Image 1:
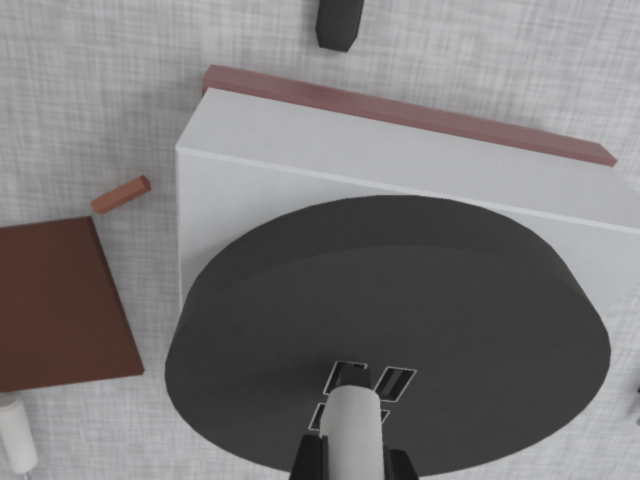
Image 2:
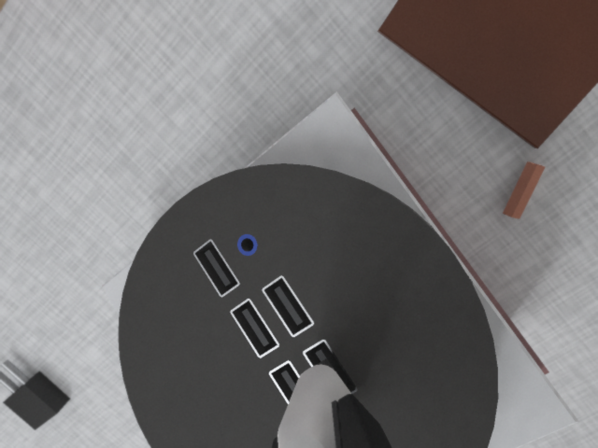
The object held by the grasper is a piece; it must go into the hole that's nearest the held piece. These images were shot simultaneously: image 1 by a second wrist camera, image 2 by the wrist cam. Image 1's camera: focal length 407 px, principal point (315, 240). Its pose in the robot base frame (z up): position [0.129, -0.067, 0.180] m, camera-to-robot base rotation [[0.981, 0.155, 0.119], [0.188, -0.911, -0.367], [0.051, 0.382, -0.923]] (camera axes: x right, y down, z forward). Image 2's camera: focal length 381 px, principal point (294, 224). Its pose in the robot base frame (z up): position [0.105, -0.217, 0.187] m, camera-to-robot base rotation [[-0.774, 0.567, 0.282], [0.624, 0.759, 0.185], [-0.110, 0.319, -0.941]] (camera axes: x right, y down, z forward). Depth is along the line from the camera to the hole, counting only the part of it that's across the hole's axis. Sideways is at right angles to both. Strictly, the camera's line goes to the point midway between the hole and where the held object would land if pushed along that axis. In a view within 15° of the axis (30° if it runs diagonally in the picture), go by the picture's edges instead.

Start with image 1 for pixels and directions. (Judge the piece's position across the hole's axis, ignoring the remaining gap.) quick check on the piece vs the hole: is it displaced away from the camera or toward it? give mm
toward the camera, 3.7 mm

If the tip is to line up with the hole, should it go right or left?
left

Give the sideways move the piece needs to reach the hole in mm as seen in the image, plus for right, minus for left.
-1.4 mm

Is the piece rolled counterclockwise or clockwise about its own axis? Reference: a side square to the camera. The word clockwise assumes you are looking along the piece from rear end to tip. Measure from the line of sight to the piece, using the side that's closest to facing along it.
clockwise

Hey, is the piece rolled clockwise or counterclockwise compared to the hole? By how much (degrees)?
counterclockwise, 1°

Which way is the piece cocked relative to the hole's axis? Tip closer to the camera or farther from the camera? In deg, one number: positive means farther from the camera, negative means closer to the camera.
5
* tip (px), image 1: (349, 385)
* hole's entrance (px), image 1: (344, 379)
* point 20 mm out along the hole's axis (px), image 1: (347, 447)
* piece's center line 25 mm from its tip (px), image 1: (348, 475)
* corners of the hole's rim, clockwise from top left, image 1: (337, 361), (365, 364), (349, 396), (324, 393)
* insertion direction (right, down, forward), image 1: [0.01, -0.65, 0.76]
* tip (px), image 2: (333, 387)
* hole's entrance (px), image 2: (329, 370)
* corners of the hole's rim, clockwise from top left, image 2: (304, 352), (324, 341), (355, 389), (335, 400)
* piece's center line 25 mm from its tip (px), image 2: (323, 436)
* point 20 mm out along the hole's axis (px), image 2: (314, 401)
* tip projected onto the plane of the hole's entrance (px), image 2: (335, 381)
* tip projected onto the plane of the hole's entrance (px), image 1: (348, 372)

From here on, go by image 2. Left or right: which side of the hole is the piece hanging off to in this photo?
right
